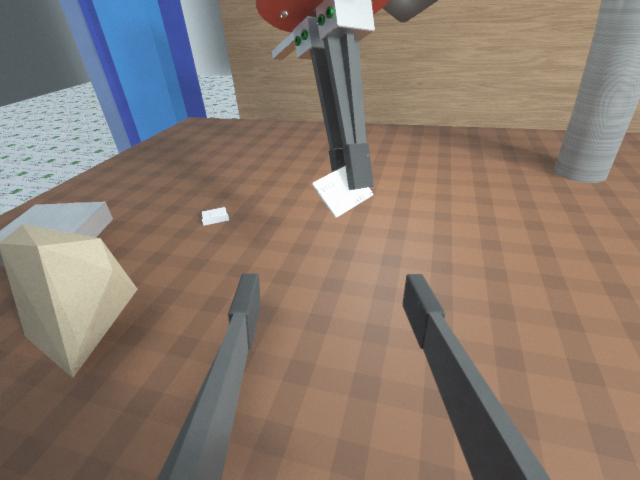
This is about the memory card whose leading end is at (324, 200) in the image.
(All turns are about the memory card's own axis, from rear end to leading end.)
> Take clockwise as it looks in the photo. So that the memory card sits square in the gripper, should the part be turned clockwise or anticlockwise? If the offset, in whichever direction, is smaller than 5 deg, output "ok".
Clockwise
